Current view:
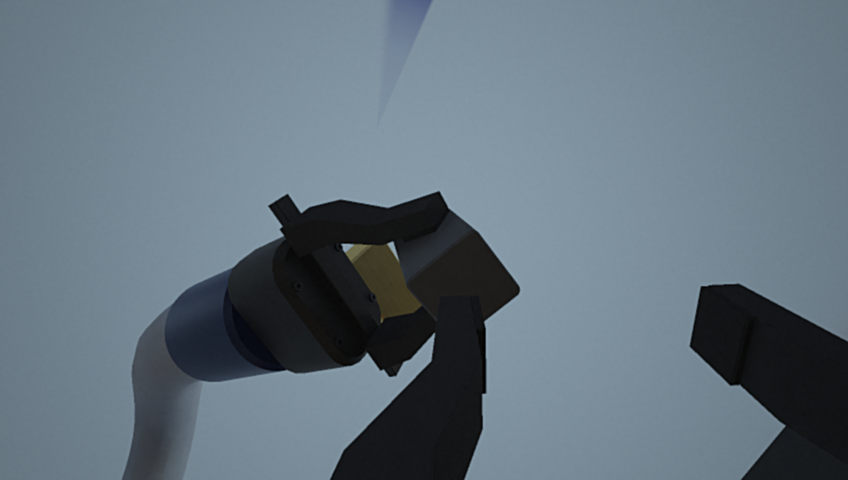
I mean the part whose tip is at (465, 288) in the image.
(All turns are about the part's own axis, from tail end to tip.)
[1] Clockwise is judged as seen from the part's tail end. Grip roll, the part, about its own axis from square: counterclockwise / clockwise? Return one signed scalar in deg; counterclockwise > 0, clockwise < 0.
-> -8
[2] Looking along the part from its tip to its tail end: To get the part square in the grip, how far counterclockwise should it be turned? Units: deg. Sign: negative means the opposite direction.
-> -8
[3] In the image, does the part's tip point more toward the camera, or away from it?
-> toward
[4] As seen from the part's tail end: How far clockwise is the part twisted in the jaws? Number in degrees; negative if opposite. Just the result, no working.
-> 8
